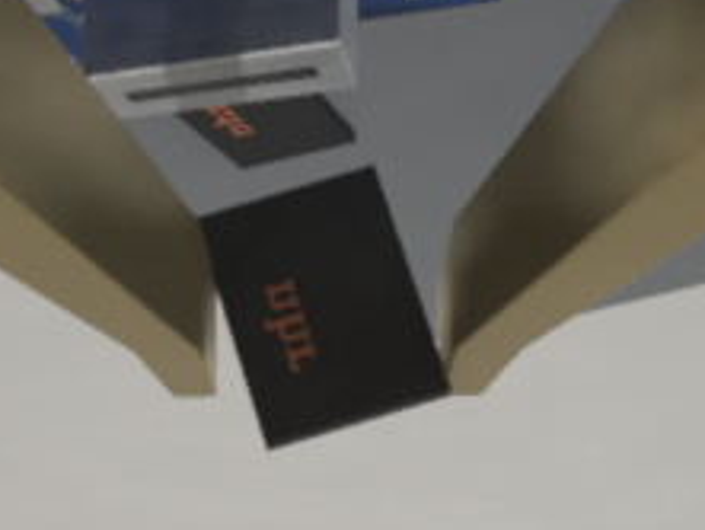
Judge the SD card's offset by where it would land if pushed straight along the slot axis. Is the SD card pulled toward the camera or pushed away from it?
pushed
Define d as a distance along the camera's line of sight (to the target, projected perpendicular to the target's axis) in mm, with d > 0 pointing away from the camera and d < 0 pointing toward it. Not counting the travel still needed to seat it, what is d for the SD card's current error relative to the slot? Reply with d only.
7.3
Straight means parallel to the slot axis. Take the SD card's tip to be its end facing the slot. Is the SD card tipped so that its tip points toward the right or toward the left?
Its tip points toward the left.
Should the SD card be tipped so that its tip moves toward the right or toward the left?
Its tip should move toward the right.
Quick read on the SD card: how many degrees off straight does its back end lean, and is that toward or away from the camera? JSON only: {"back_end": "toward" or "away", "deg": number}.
{"back_end": "toward", "deg": 10.1}
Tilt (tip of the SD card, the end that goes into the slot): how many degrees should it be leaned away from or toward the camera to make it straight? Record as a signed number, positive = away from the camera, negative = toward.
-10.1°
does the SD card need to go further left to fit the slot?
yes
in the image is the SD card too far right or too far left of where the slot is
too far right
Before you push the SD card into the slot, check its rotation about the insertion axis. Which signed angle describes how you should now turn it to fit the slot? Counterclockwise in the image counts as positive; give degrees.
+13.3°
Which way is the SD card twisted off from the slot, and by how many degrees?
Clockwise, 13.3°
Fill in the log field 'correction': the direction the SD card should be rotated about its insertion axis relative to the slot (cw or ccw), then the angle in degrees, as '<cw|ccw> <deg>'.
ccw 13.3
